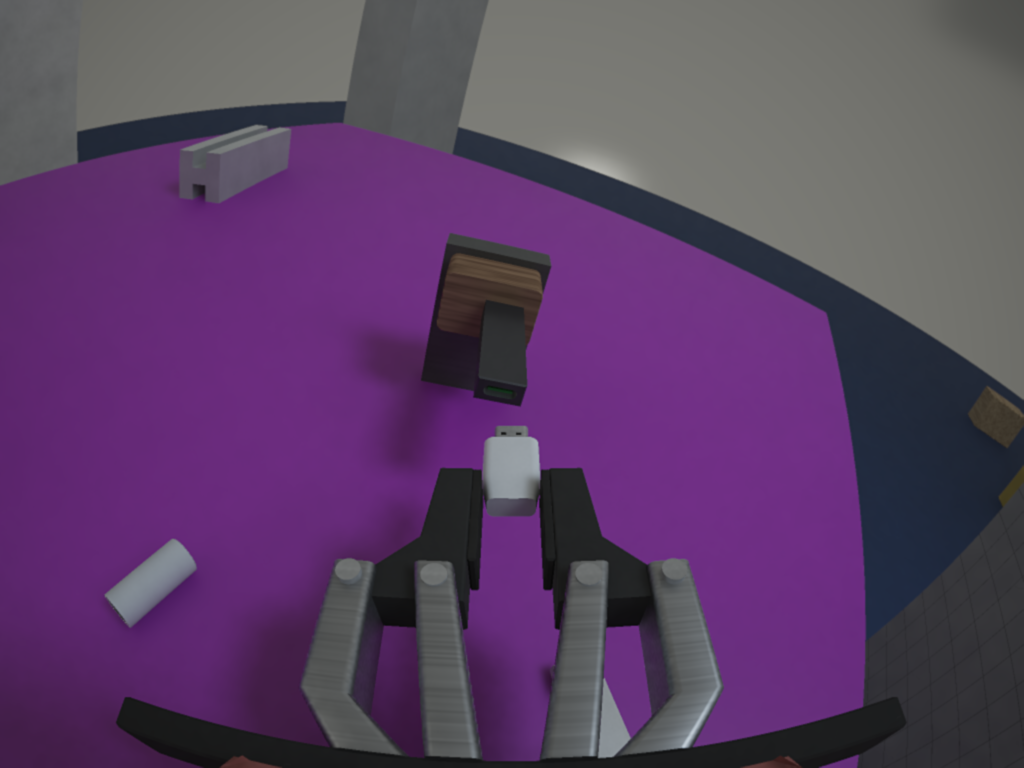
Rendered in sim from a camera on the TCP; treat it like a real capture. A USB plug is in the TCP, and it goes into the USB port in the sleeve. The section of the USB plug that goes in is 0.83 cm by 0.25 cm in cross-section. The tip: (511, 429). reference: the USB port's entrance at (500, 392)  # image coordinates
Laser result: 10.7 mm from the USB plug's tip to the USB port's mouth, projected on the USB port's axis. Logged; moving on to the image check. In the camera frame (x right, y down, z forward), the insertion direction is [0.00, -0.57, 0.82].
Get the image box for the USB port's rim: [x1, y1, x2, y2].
[483, 385, 516, 399]
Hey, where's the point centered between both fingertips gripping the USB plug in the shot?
(511, 486)
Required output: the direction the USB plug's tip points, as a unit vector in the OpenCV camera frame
[0.00, -0.56, 0.83]
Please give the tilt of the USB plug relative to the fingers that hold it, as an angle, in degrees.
1.1 degrees
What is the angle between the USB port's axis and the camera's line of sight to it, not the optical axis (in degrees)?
36.1 degrees
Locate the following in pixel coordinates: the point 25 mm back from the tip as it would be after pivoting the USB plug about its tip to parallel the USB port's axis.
(511, 504)
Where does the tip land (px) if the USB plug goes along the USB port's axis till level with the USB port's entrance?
(511, 403)
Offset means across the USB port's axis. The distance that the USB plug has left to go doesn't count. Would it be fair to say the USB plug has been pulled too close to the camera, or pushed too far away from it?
pushed
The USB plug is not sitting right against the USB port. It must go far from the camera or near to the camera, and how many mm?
Near to the camera, by 3.5 mm.
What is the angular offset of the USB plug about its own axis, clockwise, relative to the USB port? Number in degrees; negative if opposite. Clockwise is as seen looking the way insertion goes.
-13.6
